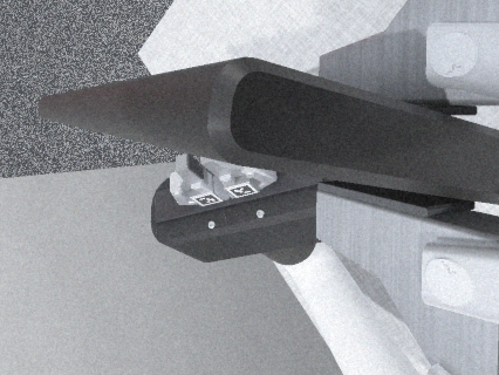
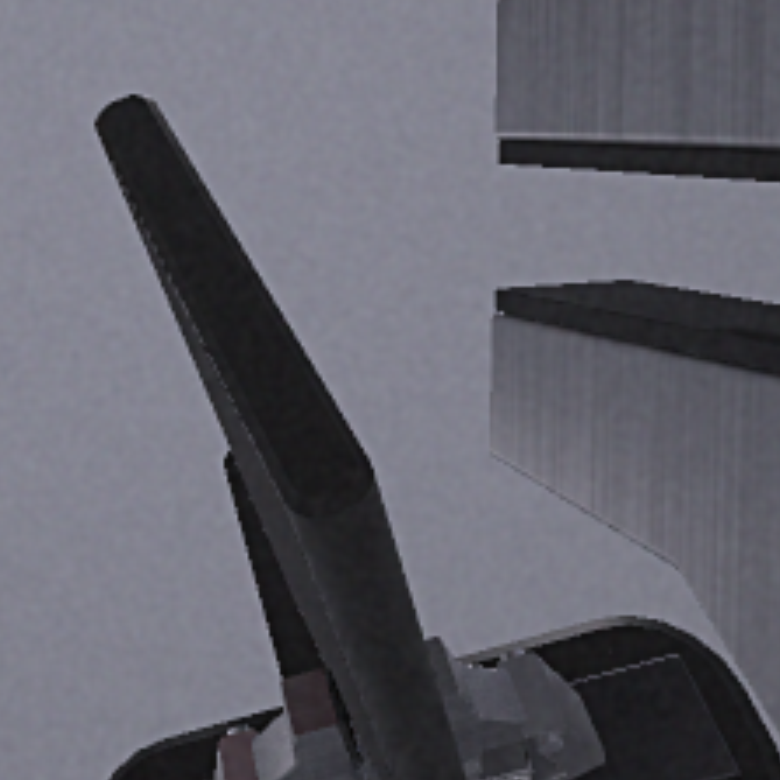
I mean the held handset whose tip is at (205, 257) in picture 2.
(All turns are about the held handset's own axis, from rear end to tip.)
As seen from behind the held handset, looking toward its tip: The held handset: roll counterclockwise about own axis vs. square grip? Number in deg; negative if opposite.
-10
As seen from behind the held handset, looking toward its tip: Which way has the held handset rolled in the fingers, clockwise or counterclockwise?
Clockwise
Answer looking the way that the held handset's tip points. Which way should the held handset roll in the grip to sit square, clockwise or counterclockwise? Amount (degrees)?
10 degrees counterclockwise
